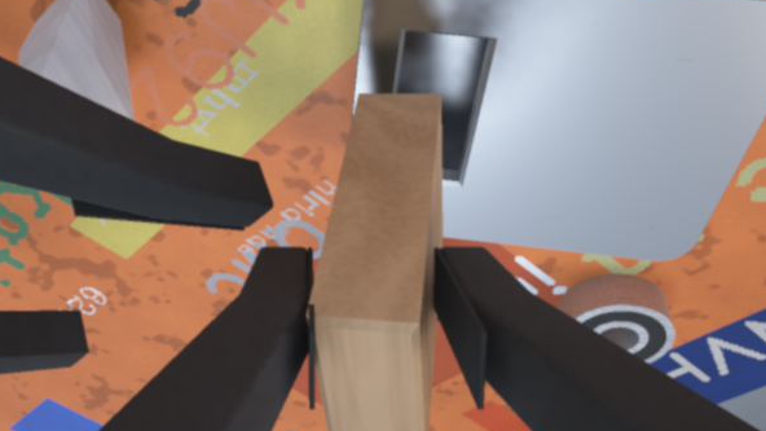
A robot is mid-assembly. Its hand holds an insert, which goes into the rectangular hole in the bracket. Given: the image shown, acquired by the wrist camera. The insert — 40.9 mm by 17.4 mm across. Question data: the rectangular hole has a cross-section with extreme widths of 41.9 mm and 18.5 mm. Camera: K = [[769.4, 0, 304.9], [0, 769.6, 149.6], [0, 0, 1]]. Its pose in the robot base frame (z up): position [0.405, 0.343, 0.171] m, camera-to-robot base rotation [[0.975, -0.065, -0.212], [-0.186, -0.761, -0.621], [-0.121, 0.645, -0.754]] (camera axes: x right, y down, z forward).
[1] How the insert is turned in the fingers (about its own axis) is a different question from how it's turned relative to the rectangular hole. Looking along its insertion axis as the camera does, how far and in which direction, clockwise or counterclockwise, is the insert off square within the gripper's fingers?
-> It's 7.1° counterclockwise off square in the fingers.
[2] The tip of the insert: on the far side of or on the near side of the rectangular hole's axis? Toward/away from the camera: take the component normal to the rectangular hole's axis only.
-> Far side
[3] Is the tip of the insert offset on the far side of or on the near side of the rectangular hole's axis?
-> Far side
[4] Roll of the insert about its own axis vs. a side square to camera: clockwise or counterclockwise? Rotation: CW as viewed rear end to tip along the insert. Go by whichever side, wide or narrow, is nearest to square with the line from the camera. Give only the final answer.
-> Counterclockwise
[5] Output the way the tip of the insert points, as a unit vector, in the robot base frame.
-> [0.06, -0.03, -1.00]
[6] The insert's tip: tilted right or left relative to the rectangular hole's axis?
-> Right
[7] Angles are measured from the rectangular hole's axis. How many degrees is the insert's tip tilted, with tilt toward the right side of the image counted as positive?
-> 3.8°
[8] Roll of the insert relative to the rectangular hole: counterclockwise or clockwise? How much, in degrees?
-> Counterclockwise, 9.4°
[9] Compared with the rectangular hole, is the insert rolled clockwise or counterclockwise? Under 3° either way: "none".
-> Counterclockwise
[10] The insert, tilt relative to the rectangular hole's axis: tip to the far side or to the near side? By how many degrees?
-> Far side, 1.2°
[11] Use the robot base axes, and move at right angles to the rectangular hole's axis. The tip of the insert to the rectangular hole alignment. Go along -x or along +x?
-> +x
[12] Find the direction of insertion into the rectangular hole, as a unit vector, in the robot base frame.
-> [0.00, 0.00, -1.00]
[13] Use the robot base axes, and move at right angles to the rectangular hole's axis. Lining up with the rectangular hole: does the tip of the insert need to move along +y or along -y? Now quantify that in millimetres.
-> +y, 6.0 mm
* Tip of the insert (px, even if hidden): [403, 164]
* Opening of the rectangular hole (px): [434, 114]
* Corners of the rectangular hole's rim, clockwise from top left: [405, 33], [492, 41], [458, 184], [384, 176]
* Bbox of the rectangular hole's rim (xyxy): [384, 33, 492, 184]
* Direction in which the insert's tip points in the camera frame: [0.19, -0.63, 0.76]
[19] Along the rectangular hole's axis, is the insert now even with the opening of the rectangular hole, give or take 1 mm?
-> No
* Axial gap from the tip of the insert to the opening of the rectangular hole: 10.0 mm
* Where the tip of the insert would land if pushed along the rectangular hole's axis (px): [404, 136]
